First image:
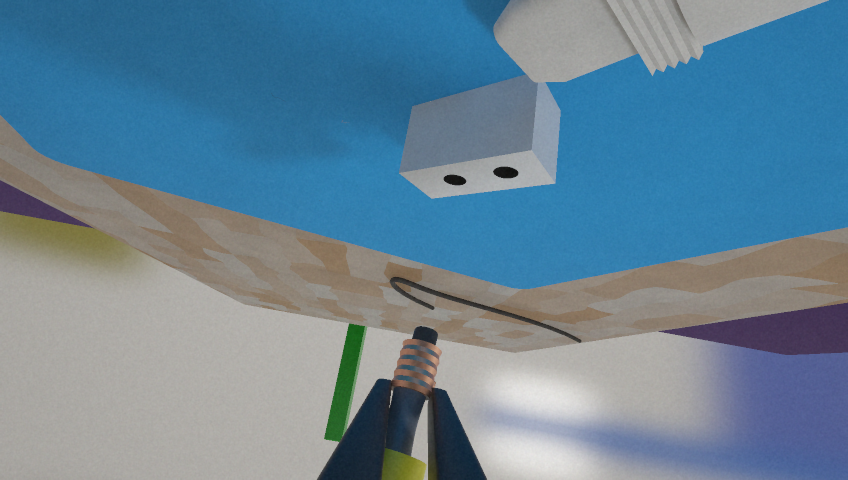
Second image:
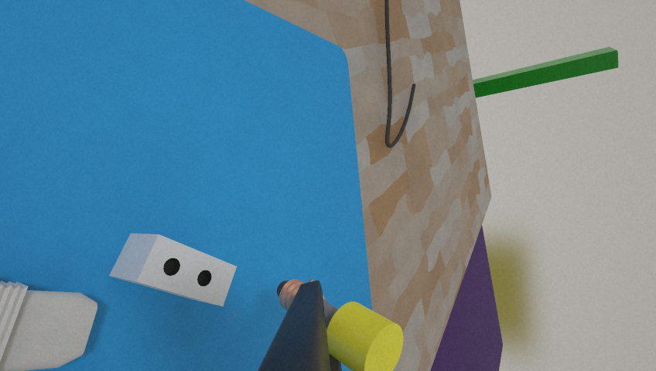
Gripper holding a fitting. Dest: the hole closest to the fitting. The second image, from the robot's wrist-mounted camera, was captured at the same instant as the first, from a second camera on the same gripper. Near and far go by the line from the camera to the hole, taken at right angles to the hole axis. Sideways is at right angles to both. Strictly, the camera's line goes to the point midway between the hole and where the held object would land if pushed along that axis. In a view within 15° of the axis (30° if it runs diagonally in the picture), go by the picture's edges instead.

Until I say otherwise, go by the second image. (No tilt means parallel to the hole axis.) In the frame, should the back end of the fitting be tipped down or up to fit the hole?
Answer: up
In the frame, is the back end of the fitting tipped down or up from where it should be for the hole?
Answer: down
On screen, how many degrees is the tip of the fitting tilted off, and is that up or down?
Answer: 15.4°, up
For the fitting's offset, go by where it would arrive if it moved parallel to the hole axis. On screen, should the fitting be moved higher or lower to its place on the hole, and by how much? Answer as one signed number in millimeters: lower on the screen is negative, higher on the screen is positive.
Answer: -1 mm
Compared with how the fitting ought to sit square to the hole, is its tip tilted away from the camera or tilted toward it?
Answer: Away from the camera
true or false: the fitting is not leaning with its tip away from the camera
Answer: false
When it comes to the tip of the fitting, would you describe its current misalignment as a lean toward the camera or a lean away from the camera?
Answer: Away
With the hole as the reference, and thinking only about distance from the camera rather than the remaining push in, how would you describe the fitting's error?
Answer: Further from the camera than the target
